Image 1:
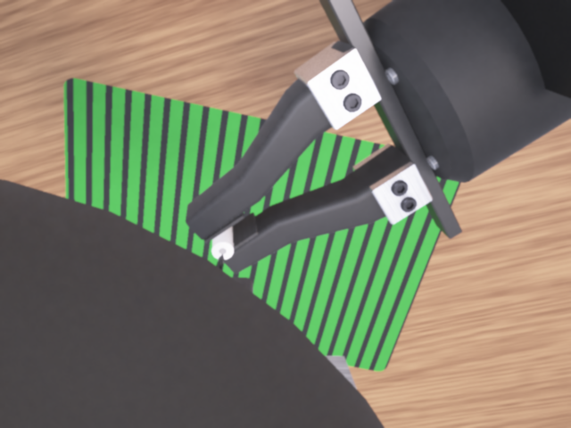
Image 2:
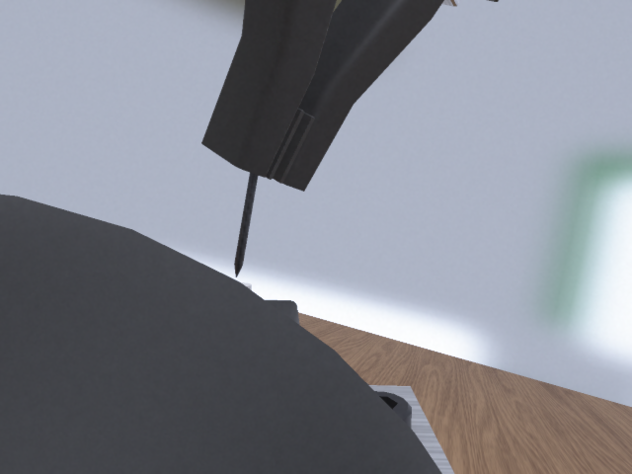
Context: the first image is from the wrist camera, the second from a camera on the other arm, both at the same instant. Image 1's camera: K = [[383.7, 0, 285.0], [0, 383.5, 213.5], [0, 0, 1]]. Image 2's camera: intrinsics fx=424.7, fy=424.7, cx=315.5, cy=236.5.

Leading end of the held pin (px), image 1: [222, 254]
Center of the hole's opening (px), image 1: [222, 251]
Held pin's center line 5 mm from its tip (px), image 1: [220, 262]
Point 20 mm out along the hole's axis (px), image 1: [222, 289]
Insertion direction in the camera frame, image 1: [-0.14, -0.49, 0.86]
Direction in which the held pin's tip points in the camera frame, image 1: [0.01, -0.43, 0.90]
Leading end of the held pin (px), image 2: [236, 277]
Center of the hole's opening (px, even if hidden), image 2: [236, 284]
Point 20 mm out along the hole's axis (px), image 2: [237, 201]
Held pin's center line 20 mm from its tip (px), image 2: [250, 195]
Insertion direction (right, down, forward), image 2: [-0.02, 1.00, 0.04]
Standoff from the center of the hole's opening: 1.7 mm
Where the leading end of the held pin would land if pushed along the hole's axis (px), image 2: [236, 284]
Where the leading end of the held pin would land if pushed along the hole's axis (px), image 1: [222, 251]
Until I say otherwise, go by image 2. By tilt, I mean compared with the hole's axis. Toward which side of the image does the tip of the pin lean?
Left
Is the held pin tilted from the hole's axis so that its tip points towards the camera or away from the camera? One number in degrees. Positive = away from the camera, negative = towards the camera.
-3
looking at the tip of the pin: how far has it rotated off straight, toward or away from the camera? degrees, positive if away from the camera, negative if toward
-3°
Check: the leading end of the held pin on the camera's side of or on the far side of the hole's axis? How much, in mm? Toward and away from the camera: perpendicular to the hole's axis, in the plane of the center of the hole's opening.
0.0 mm
